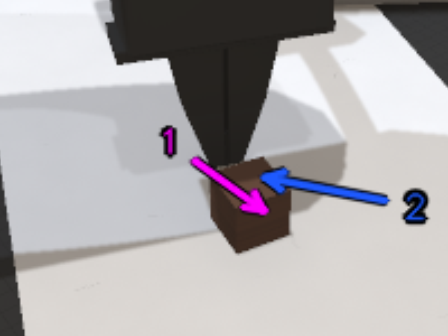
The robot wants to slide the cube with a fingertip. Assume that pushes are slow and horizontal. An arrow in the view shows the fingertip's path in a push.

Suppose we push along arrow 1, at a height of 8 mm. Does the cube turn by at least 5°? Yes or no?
Yes
